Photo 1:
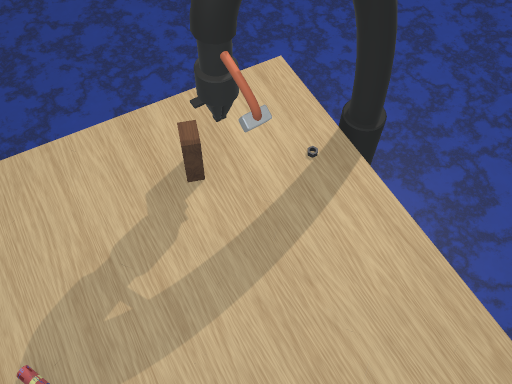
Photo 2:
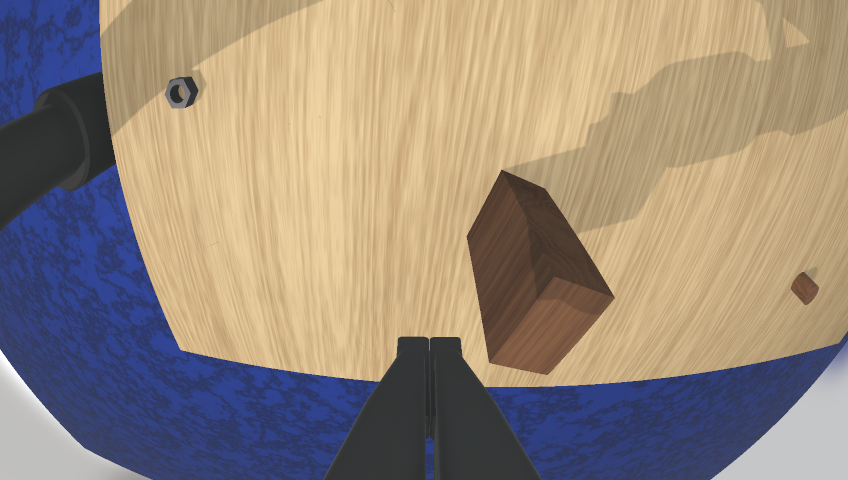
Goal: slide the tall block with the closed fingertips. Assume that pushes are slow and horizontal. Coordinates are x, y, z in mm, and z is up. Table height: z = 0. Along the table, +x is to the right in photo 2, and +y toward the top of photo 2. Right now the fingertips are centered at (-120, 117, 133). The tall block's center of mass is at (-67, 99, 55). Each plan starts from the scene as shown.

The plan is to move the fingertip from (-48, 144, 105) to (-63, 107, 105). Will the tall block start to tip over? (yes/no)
yes

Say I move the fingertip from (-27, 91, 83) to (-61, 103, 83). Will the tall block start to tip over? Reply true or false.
true

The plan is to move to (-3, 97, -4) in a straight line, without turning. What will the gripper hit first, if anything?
The tall block

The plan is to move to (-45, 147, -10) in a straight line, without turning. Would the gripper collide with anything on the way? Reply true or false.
true

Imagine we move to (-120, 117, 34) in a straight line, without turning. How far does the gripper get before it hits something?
About 80 mm
